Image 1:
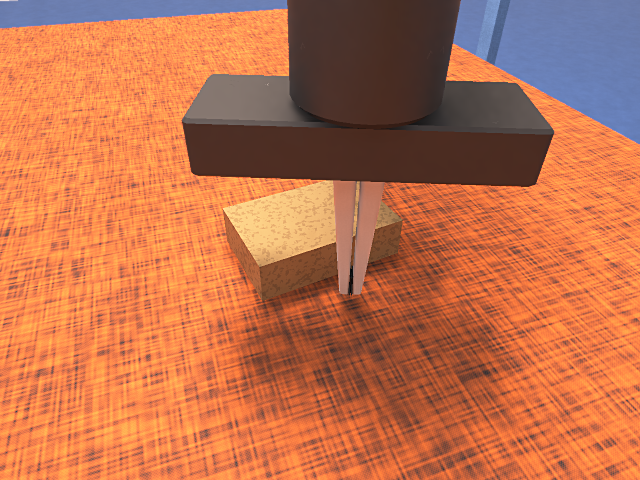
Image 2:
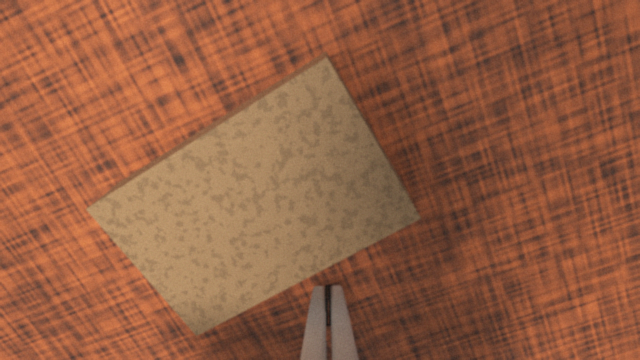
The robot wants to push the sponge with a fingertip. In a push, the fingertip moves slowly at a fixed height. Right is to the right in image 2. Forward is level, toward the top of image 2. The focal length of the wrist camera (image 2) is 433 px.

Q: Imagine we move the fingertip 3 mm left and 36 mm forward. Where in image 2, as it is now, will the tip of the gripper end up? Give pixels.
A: (321, 213)

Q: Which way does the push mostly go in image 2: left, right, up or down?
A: up

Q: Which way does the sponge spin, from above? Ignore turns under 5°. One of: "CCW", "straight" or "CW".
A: CCW

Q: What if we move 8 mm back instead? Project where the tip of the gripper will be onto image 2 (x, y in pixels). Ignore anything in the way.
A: (327, 310)

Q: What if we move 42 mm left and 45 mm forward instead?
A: (213, 192)
